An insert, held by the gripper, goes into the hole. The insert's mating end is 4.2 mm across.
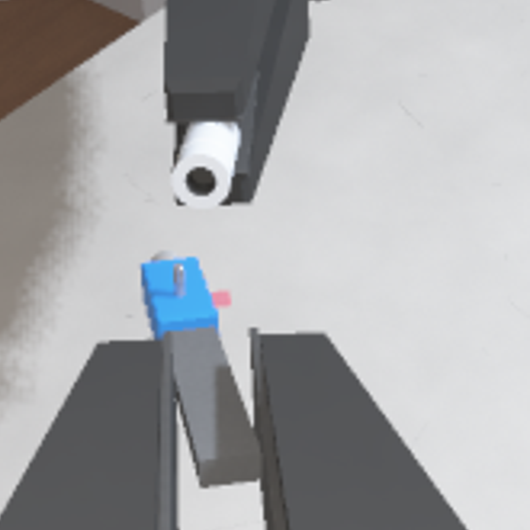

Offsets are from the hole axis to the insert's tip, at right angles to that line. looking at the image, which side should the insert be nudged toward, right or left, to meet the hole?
right
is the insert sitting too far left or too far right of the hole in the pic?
too far left
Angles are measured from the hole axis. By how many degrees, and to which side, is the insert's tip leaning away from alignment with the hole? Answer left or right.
15 degrees, left
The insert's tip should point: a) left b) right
b
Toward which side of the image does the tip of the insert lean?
Left
